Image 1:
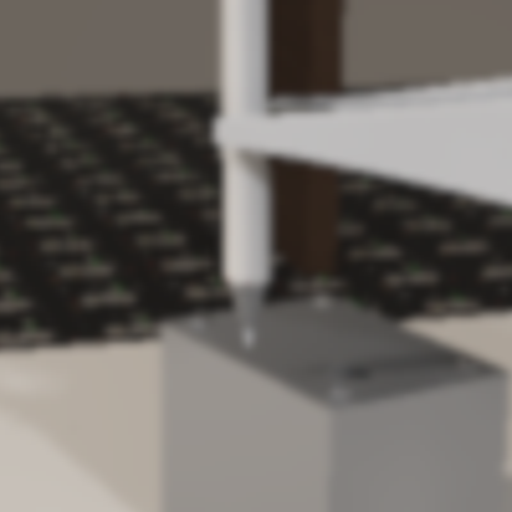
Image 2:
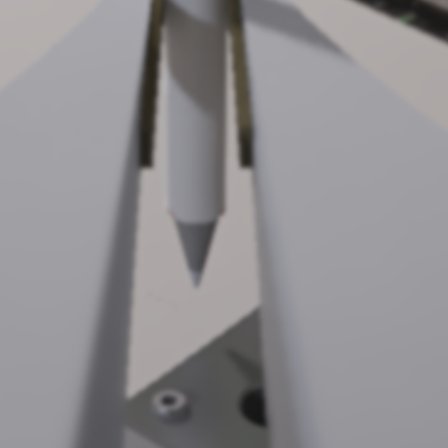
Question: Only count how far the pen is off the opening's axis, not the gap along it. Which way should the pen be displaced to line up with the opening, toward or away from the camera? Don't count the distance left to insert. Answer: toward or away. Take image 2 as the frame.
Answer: toward
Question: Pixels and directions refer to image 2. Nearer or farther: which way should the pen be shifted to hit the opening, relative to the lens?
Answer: Nearer
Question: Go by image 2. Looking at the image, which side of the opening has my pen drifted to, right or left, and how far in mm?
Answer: Left, 10.0 mm
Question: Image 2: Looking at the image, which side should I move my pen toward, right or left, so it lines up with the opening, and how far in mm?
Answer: Right, 10.0 mm
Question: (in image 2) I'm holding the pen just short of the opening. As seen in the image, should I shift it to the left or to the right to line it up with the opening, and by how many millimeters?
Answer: To the right, 10.0 mm
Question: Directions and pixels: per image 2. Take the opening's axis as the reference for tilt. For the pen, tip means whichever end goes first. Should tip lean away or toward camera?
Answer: away
